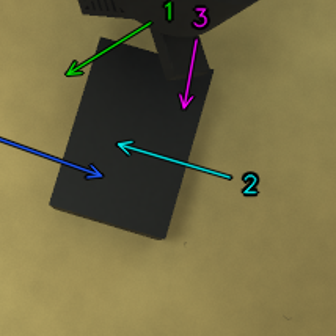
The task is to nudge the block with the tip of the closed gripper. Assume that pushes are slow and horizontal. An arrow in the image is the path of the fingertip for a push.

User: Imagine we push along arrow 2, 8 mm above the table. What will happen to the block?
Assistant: It slides along with almost no turn.
